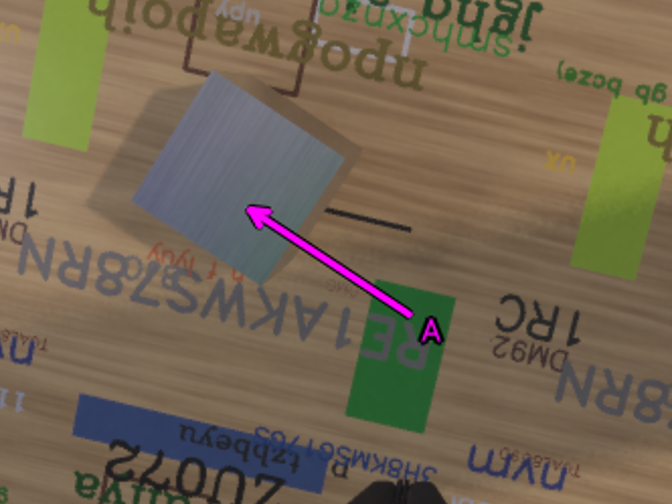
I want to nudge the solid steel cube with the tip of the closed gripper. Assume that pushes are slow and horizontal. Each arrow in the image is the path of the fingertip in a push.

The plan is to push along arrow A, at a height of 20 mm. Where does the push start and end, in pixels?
From (409, 314) to (250, 209)

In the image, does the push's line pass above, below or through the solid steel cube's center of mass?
Below it

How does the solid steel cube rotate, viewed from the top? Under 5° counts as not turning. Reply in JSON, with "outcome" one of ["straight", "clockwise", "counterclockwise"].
{"outcome": "clockwise"}
